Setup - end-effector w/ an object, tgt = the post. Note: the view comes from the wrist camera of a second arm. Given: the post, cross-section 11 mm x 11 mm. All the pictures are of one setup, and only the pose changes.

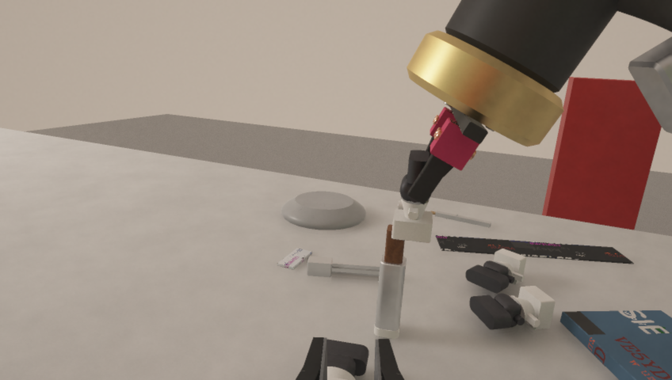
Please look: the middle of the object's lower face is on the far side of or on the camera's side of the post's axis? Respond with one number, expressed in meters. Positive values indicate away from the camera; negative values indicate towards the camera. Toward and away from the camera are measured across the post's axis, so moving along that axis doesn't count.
-0.007
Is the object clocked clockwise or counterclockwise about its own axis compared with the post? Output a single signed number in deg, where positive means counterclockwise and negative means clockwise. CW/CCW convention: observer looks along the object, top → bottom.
0
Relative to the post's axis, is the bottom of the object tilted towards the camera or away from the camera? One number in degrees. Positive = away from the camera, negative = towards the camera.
0
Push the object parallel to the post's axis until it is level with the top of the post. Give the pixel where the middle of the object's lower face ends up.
(411, 234)
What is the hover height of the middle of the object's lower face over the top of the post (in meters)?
0.000

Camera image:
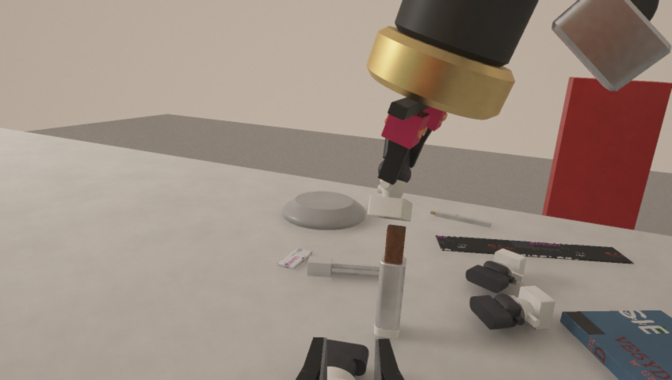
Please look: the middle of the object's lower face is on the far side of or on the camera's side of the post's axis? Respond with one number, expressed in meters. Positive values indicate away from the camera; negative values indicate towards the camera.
0.000
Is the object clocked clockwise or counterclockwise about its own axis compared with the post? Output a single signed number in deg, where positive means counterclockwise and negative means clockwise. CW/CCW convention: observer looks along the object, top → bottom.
-13
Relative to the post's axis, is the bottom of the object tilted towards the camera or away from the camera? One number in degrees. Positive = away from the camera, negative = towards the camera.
-24
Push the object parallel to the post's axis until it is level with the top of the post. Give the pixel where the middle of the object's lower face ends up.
(388, 227)
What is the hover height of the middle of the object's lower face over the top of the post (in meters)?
0.006

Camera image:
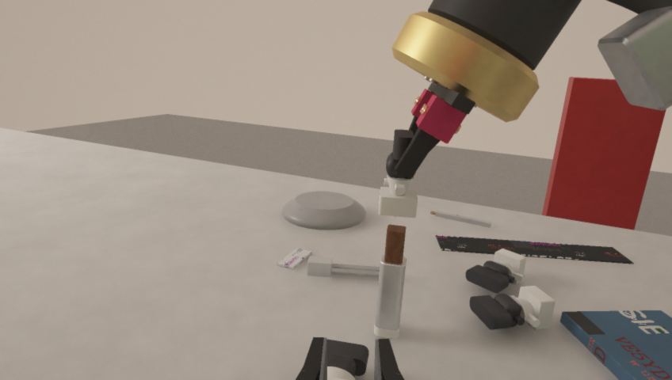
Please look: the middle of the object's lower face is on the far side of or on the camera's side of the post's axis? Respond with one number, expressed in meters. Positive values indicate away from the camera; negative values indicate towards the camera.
+0.004
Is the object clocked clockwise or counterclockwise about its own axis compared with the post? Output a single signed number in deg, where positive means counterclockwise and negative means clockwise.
+5
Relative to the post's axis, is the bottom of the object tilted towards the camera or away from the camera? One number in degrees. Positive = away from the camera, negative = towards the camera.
0
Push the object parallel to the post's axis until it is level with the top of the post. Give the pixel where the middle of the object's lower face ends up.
(395, 226)
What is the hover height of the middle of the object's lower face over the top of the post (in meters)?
0.010
